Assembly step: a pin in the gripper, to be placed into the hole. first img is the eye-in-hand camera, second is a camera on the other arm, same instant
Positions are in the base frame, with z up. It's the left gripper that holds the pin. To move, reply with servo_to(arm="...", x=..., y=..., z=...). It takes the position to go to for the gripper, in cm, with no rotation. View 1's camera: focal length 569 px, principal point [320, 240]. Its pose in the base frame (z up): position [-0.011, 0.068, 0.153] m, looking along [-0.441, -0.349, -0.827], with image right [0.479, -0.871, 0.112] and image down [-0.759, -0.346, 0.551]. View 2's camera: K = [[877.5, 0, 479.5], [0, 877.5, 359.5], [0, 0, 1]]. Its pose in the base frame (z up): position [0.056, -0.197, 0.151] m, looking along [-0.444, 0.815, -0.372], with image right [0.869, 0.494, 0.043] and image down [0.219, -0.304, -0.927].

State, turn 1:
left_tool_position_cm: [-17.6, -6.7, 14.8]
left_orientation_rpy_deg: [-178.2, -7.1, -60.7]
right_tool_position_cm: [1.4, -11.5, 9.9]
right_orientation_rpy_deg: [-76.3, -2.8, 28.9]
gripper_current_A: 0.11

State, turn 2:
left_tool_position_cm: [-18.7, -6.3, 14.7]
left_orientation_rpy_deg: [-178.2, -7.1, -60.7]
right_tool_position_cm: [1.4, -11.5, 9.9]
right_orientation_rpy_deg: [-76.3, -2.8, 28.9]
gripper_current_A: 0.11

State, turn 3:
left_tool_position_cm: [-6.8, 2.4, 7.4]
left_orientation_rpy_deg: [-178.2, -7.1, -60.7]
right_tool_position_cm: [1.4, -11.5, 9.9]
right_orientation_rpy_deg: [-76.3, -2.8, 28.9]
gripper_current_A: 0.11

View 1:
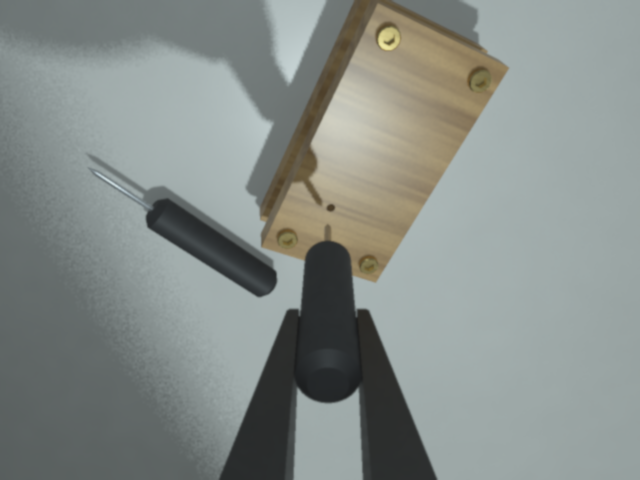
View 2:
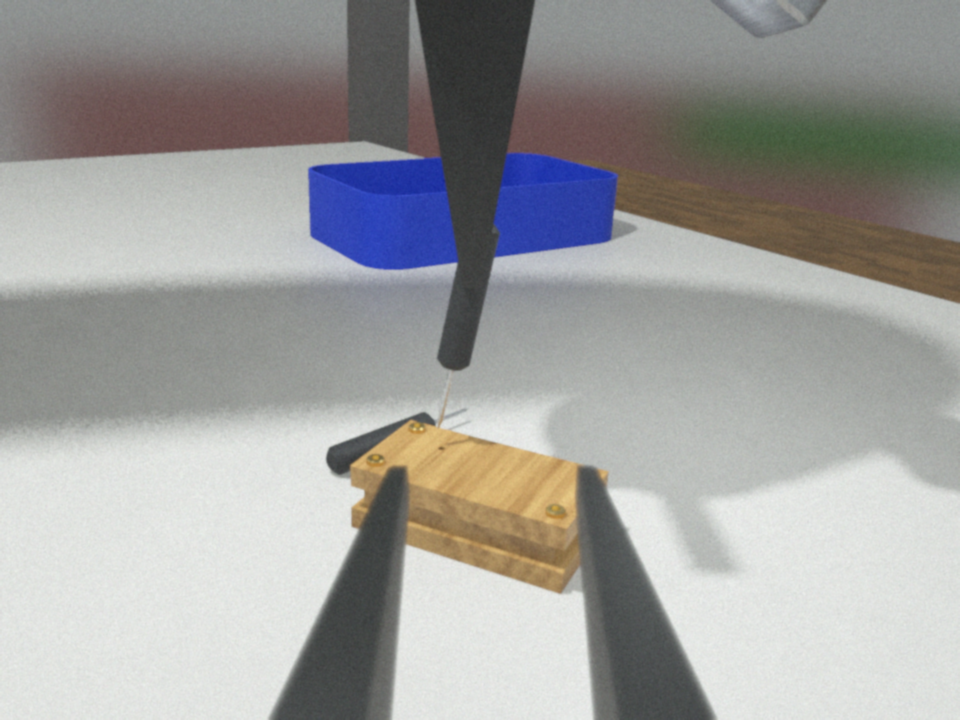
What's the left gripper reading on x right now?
-6.8

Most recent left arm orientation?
[-178.2, -7.1, -60.7]

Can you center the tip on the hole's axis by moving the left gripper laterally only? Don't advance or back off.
servo_to(arm="left", x=-6.6, y=2.3, z=7.4)

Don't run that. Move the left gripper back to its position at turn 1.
servo_to(arm="left", x=-17.6, y=-6.7, z=14.8)
